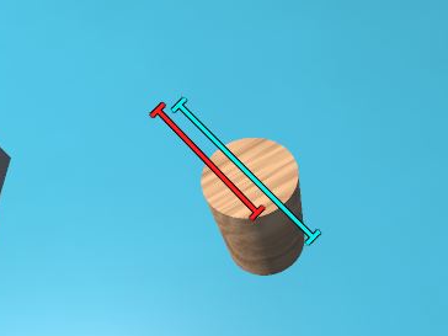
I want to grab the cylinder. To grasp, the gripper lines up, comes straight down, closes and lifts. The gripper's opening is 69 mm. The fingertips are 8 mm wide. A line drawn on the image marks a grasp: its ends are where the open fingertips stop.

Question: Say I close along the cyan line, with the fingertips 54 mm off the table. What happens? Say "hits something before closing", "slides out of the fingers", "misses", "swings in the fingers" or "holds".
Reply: misses
